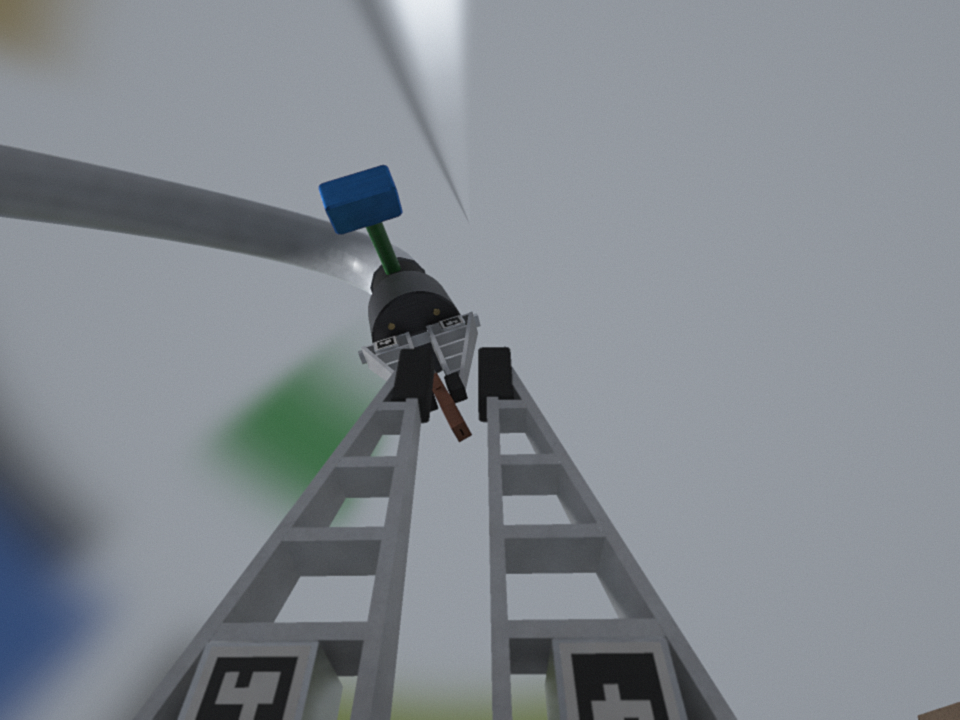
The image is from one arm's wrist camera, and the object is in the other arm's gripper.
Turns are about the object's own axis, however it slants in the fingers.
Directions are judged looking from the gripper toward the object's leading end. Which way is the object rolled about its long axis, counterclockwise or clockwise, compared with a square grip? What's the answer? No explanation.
clockwise
